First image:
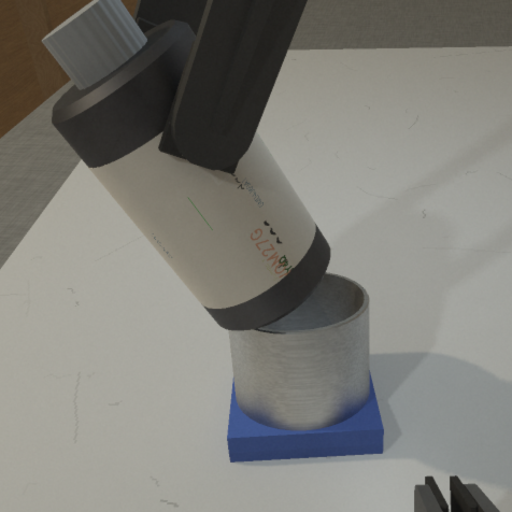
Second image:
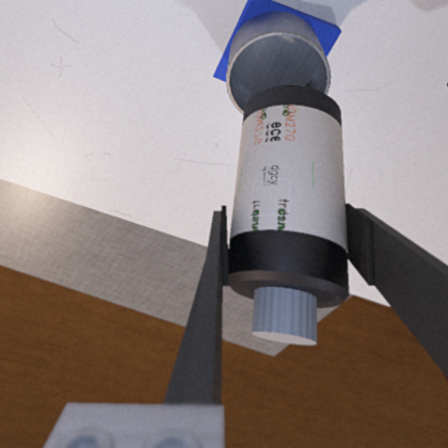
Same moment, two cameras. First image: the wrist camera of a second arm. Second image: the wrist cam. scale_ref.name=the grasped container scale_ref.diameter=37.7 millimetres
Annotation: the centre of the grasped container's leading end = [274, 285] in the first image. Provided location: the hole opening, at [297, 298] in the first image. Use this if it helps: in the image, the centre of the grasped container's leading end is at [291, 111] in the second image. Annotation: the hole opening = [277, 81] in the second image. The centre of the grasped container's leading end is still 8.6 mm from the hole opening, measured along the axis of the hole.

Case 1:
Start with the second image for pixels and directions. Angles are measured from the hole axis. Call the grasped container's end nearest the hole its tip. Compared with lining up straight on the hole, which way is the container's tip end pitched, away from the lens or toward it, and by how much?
Toward the lens, 28°

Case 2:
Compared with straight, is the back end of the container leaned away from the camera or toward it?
Away from the camera

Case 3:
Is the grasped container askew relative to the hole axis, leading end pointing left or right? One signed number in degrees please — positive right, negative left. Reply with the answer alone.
9

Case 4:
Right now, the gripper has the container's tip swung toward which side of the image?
Right

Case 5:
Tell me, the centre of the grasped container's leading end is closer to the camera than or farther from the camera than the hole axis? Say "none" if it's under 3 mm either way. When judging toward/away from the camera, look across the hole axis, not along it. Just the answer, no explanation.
farther
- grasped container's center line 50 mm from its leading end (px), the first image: [165, 136]
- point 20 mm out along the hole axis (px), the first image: [293, 234]
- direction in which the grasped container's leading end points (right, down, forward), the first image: [0.50, 0.68, 0.53]
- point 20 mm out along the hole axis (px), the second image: [280, 102]
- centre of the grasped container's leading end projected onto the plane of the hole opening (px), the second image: [289, 101]
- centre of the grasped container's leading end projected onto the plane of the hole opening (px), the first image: [276, 313]

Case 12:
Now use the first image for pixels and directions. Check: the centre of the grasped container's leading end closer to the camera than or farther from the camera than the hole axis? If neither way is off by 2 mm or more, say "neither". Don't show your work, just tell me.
closer
